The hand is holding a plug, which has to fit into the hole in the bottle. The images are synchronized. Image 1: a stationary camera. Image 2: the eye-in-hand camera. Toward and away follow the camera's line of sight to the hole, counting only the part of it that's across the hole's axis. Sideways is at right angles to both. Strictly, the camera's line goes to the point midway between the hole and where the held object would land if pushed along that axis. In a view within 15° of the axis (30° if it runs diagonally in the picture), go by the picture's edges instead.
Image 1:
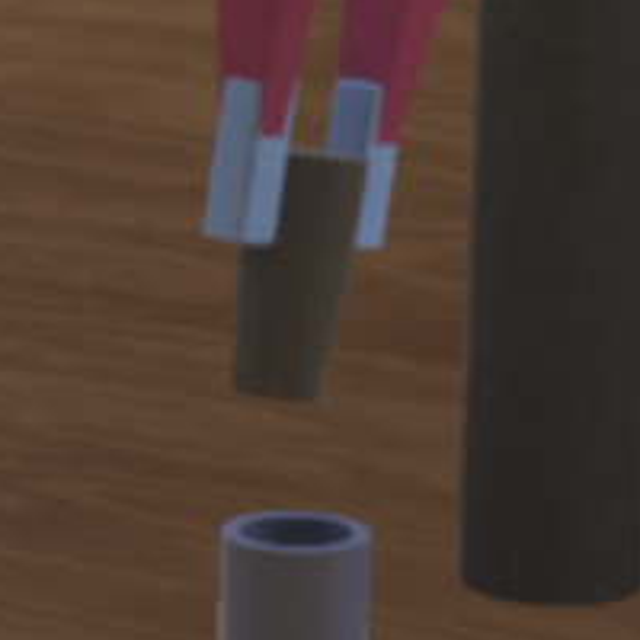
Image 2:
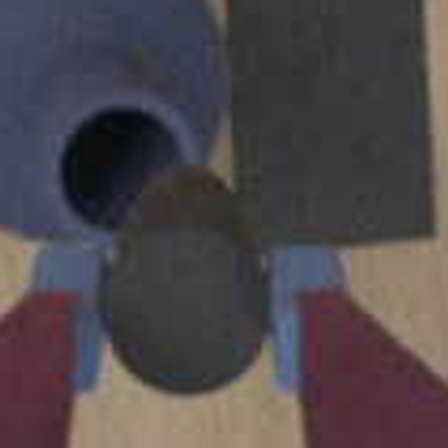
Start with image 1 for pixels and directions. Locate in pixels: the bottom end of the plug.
(274, 394)

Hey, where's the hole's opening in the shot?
(295, 531)

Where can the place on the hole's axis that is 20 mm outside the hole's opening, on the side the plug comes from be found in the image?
(299, 391)

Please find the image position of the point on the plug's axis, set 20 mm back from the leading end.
(296, 249)

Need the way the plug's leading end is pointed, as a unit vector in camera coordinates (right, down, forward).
[-0.12, 0.98, 0.15]

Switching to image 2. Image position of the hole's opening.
(121, 169)

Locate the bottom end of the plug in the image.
(187, 216)

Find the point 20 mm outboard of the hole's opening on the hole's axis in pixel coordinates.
(146, 213)

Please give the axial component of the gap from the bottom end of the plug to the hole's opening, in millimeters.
20.3

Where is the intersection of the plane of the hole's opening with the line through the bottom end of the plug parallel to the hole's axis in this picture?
(158, 171)

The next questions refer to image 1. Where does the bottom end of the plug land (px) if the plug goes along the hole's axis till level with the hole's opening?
(271, 537)

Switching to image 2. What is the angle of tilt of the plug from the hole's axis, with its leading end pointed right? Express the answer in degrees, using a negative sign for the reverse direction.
+8.6

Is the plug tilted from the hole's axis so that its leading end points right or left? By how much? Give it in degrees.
8.6 deg right

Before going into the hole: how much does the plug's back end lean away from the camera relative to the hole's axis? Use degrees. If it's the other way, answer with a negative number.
-5.9

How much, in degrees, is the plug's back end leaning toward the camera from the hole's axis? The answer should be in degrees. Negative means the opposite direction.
+5.9

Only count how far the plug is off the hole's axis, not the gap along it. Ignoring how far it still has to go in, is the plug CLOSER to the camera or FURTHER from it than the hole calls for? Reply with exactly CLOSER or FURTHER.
FURTHER

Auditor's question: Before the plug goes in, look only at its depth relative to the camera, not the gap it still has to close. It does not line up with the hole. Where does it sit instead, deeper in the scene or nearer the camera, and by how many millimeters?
Deeper in the scene, 2.8 mm

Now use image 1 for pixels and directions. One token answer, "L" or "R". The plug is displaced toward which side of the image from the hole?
L
